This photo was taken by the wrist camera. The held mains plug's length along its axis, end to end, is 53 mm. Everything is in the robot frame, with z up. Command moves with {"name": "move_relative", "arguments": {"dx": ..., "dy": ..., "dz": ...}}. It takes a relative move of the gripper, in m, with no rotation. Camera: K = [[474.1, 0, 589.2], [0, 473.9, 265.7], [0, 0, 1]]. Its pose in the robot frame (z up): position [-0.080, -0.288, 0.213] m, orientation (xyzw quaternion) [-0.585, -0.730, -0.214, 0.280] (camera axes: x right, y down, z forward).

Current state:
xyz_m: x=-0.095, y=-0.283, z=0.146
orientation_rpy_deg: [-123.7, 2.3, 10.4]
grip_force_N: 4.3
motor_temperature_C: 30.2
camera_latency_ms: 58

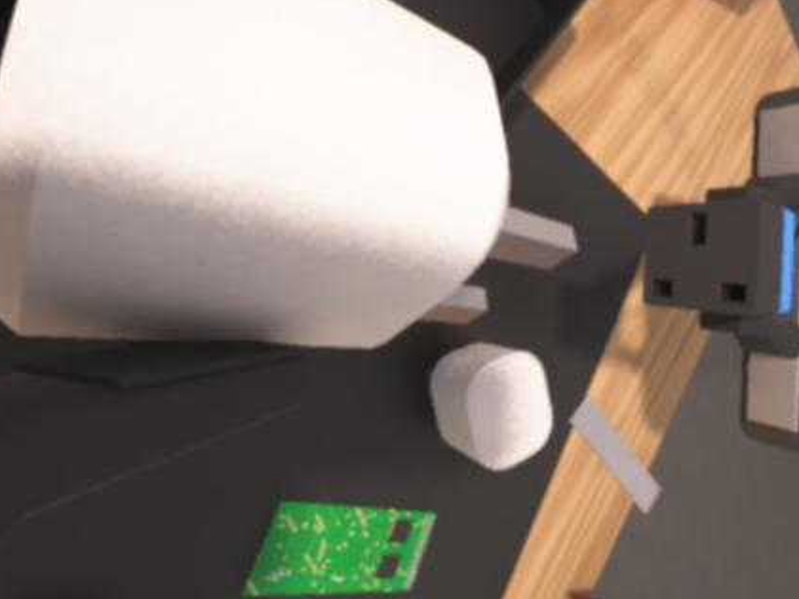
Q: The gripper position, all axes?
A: x=-0.095, y=-0.283, z=0.146
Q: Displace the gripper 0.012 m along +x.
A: {"name": "move_relative", "arguments": {"dx": 0.012, "dy": 0.000, "dz": 0.000}}
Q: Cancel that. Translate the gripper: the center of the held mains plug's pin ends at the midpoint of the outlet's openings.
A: {"name": "move_relative", "arguments": {"dx": -0.012, "dy": 0.065, "dz": -0.009}}
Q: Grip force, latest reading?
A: 4.3 N
